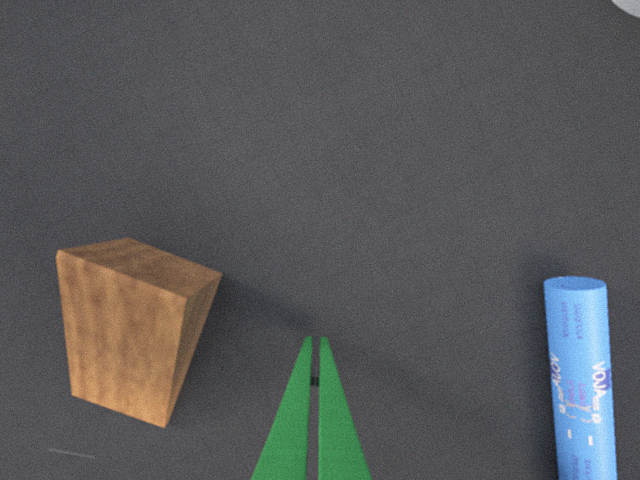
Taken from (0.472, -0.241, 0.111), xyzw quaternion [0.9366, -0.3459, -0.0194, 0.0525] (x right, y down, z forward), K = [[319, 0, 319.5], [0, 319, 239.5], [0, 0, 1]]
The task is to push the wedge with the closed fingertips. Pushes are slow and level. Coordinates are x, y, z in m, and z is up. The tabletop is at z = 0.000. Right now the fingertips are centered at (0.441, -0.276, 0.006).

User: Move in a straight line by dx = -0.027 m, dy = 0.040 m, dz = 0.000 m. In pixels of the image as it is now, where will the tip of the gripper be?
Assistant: (179, 303)

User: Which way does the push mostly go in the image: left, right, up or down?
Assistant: left

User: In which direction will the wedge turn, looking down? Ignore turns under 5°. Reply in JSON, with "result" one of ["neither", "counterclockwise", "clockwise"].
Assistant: {"result": "counterclockwise"}

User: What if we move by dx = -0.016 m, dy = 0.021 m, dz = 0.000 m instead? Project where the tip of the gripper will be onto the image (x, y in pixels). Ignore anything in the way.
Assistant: (240, 324)

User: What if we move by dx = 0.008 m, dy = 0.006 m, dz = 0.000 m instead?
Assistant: (322, 312)
